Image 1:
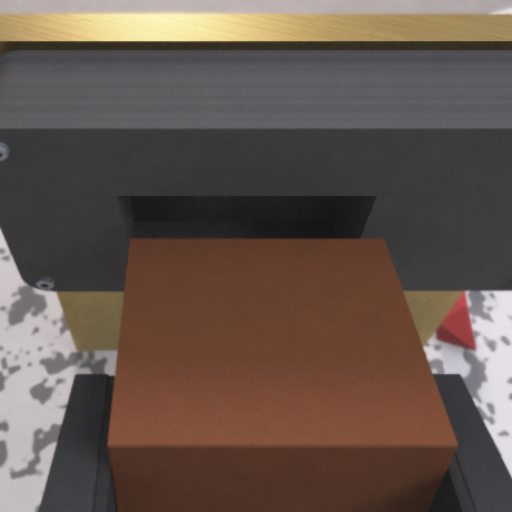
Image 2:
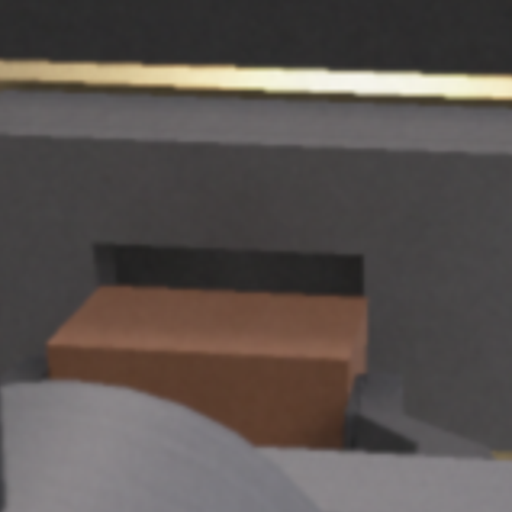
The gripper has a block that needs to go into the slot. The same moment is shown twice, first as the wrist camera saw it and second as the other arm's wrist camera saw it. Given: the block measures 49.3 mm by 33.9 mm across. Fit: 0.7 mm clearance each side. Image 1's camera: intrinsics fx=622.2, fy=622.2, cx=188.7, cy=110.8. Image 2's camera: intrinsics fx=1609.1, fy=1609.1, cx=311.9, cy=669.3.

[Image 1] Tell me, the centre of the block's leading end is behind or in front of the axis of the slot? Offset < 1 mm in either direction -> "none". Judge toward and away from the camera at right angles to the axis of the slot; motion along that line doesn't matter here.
behind

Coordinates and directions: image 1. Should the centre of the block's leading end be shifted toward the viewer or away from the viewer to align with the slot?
toward

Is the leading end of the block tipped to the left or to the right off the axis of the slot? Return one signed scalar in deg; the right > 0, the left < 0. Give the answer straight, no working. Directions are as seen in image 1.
-1

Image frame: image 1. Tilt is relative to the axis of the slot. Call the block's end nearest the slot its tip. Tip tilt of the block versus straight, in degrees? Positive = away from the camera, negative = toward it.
+14°

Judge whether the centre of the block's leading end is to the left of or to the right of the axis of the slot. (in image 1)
right

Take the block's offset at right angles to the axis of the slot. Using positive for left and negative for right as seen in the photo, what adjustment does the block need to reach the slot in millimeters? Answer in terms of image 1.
+1 mm

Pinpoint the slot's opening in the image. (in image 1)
(241, 242)

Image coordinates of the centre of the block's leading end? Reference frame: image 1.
(252, 296)

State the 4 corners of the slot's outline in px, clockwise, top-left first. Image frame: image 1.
(116, 195), (376, 195), (343, 280), (129, 280)

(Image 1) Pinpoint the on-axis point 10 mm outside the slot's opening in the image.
(244, 285)

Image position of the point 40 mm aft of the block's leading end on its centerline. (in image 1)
(273, 501)

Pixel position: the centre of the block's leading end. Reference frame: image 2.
(233, 381)

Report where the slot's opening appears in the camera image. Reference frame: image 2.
(230, 334)

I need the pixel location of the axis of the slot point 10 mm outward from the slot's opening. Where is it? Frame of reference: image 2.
(223, 360)

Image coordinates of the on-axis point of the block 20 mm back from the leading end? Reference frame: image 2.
(217, 414)

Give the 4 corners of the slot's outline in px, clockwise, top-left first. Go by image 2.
(91, 242), (364, 254), (361, 420), (108, 406)

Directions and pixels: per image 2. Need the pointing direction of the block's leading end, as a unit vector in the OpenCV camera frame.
[0.10, -0.45, 0.89]

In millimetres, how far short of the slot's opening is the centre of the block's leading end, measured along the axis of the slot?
10 mm

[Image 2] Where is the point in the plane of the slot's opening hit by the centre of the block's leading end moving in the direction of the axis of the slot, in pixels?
(241, 353)

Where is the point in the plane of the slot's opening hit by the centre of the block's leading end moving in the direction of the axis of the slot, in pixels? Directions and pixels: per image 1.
(248, 251)
